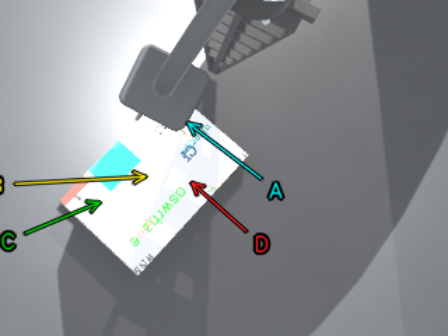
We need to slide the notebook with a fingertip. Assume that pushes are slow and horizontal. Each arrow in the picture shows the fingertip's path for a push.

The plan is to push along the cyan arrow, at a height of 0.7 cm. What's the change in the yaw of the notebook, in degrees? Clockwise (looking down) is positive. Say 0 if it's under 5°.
-32
